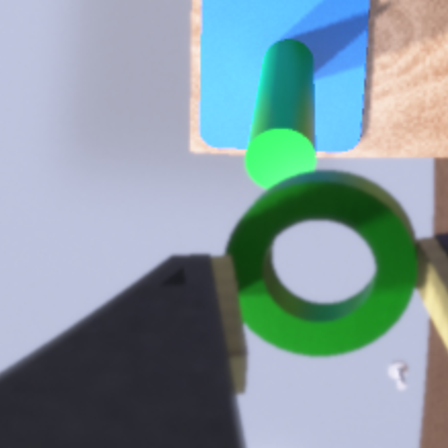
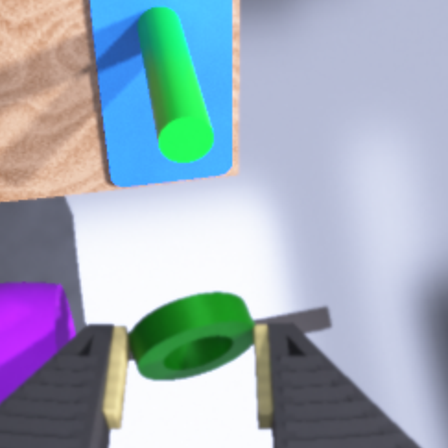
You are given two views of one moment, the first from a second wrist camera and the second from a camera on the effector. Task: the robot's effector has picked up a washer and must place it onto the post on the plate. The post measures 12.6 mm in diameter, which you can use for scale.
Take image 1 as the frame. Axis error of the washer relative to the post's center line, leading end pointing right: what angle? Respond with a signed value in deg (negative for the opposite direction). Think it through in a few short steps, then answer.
Leading end at (325, 255)
10 mm back along its center line: (314, 283)
If it were straight, that would be at (325, 301)
The difference has a component of 12.5 px left
At about 9.07 px/mm, that's 12.5 / 9.07 = 1.4 mm
Its rear end leans asin(1.4 / 10) = 8° that way, so its leading end points right
So: 8

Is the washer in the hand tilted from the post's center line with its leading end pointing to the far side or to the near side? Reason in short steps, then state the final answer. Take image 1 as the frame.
If it were straight, the washer would be seen about 33° from end-on
It's seen about 20° from end-on
Its rear end leans 33 - 20 = 13° to the near side, so its leading end points to the far side
So: Far side

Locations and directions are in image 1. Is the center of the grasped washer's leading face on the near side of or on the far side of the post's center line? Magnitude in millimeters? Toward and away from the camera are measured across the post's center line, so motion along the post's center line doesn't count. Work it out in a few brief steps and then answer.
Image 1: leading end at (325, 255), post at (280, 160)
Image 2: leading end at (187, 323), post at (186, 140)
Let g be the gap along the axis, d the offset away from image 1's camera, and s the offset to the right in image 1
s ≈ 7.1 mm
In image 1 it looks 11.7 mm out along the axis: 0.43 g + 0.9 d - 0.05 s = 11.7
In image 2 it looks 32.0 mm out along the axis: 0.61 g - 0.79 d - 0.1 s = 32.0
Solving: g = 43.8 mm, d = -7.6 mm
So: Near side, 7.6 mm

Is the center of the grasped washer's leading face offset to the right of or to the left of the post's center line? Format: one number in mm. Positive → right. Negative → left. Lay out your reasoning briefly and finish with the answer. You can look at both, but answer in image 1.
Leading end at (325, 255), post at (280, 160)
Gap along the axis ≈ 44.1 mm
Pushed straight on, it lands at (321, 121)
Its miss has a component of 40.1 px right
Scale that way ≈ 5.69 px/mm
Offset = 40.1 / 5.69 = 7.0 mm
So: 7.0
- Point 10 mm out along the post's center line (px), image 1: (278, 185)
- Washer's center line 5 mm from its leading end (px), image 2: (196, 347)
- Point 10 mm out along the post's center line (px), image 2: (193, 168)
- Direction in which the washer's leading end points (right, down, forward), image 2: [-0.35, -0.67, 0.66]
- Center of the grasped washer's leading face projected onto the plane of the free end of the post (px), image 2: (157, 171)

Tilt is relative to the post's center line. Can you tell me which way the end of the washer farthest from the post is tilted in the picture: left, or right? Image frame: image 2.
Right

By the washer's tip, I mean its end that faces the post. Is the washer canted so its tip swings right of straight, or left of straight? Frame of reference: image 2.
Left

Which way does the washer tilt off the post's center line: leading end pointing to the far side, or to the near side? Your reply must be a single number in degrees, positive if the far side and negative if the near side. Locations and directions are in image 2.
-14
